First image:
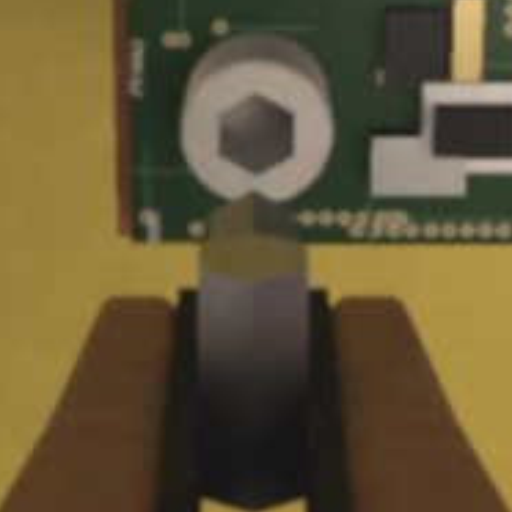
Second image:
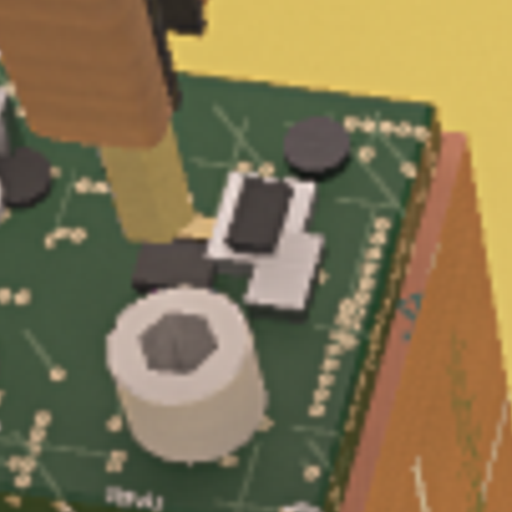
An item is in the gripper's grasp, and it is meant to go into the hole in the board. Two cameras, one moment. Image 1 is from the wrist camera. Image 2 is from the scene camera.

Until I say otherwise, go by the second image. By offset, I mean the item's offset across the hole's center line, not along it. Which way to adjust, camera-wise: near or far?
Far.
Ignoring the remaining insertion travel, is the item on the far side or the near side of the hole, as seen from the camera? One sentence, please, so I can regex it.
It is on the near side.
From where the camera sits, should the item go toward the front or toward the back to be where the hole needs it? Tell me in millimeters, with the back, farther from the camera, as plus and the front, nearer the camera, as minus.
+1 mm
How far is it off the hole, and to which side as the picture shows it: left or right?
1 mm to the right
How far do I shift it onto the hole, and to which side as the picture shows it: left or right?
1 mm to the left
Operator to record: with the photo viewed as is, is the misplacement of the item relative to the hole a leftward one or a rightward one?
Rightward
